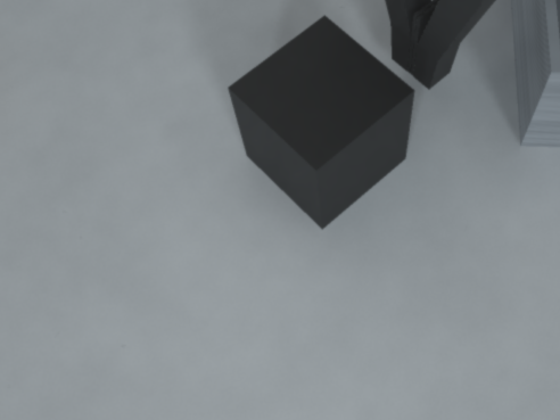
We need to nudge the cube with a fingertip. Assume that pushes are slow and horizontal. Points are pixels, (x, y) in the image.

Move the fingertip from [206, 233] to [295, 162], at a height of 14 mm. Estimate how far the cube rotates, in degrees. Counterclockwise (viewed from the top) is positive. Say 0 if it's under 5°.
0
